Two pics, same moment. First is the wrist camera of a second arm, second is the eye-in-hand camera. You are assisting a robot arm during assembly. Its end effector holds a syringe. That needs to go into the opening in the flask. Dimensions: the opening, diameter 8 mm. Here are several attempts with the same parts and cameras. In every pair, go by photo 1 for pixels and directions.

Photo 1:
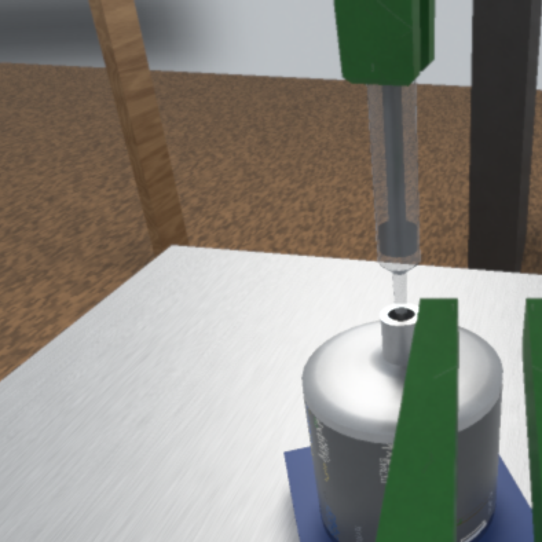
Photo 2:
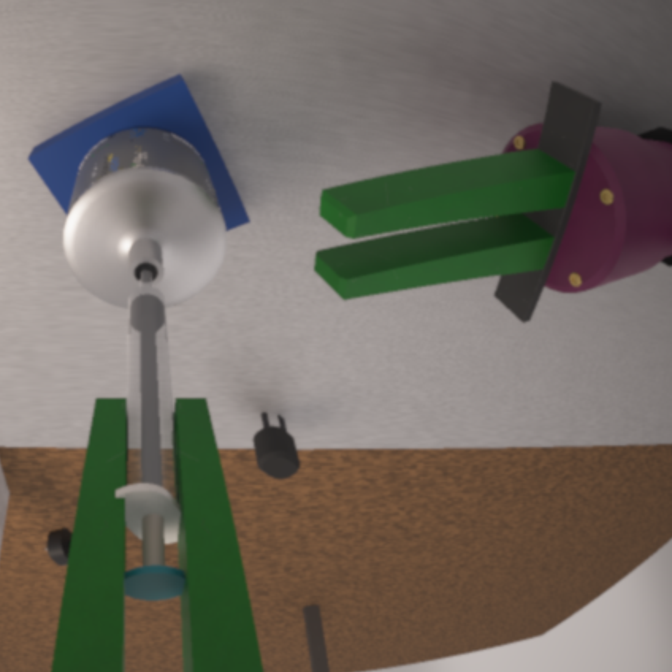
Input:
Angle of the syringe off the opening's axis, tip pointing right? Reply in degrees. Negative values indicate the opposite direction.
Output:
0.0
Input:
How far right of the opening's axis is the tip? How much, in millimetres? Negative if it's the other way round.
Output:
0
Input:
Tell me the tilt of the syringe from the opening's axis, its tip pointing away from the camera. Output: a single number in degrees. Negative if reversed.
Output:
0.0
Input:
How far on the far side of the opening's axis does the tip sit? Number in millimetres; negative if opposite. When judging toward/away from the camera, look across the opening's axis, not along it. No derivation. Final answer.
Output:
0
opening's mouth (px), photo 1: (401,314)

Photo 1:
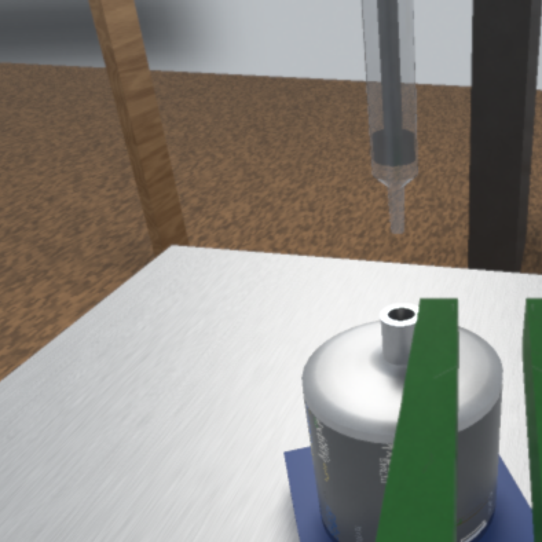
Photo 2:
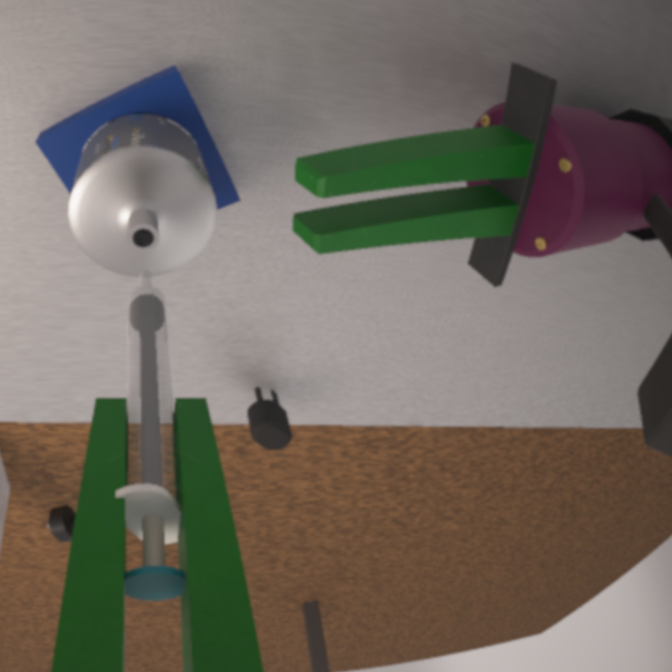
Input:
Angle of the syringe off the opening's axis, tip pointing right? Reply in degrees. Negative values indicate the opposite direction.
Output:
+0.1
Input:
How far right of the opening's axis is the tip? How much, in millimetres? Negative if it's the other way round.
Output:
0
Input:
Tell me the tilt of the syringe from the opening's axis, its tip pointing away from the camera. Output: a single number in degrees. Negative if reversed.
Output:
+0.1
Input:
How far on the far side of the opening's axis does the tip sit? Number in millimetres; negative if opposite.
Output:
-1
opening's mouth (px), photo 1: (401,314)

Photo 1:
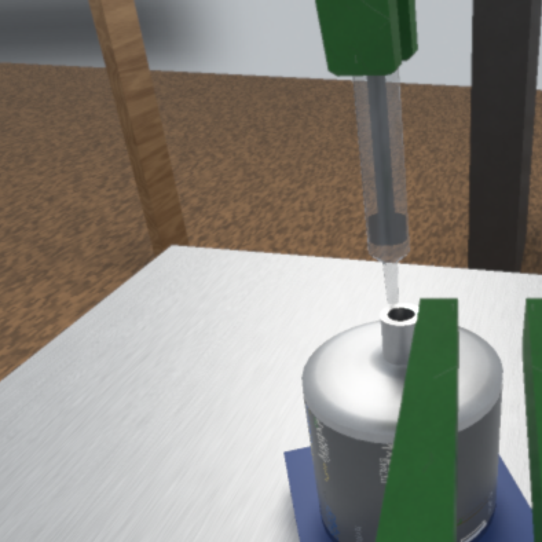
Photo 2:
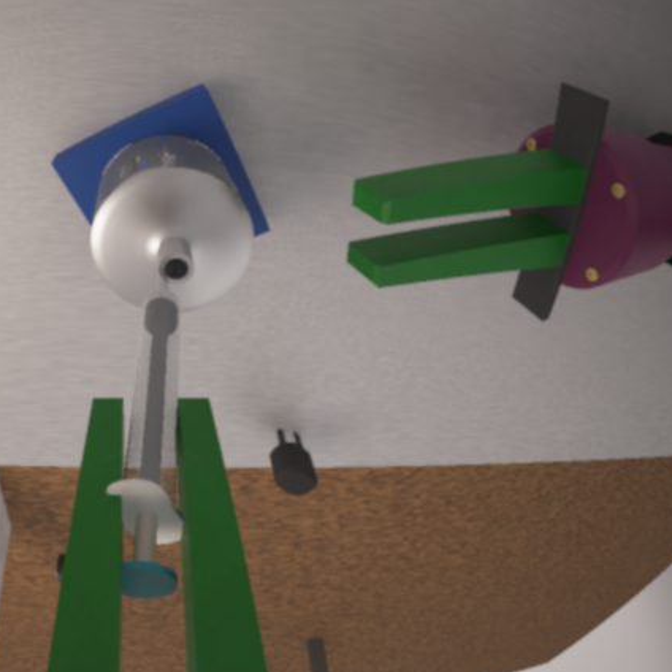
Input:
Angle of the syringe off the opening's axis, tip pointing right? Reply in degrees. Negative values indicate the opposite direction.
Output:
+1.3
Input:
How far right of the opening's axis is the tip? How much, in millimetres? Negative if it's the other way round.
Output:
-2
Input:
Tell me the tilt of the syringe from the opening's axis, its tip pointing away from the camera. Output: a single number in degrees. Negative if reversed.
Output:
-4.9
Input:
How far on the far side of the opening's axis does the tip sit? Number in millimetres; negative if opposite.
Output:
+5
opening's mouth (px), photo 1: (401,314)

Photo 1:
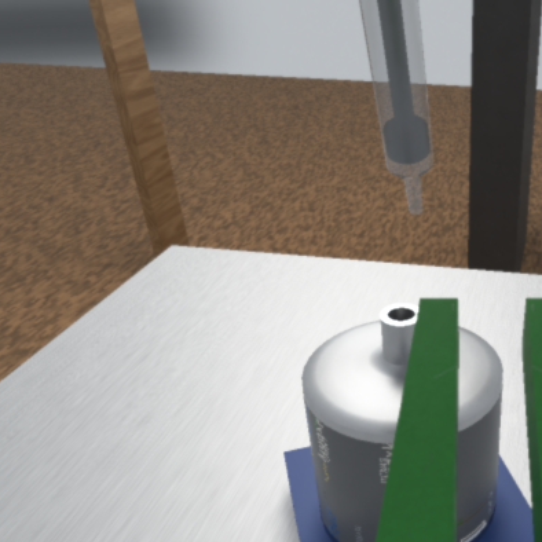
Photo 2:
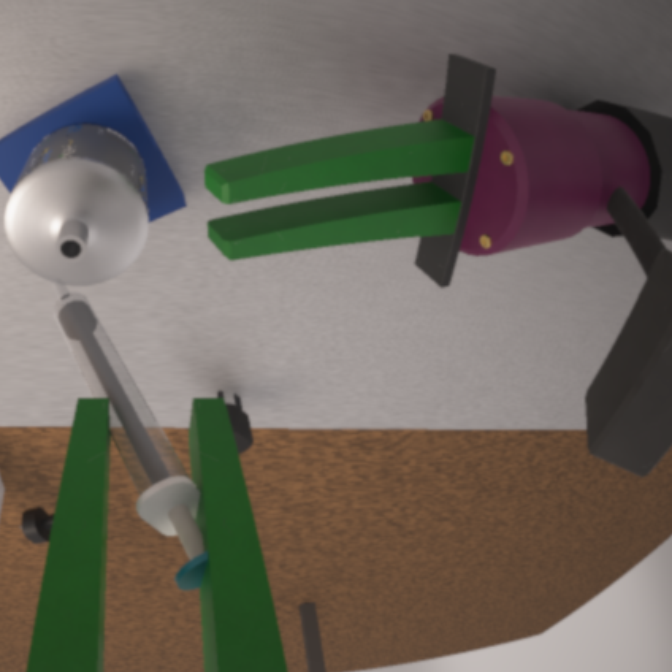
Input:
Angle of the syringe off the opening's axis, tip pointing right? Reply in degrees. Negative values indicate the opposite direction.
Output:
+4.7
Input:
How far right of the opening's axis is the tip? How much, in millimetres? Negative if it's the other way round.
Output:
+5
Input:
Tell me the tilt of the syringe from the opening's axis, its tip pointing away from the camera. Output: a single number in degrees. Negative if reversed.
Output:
+21.2
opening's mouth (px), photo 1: (401,314)
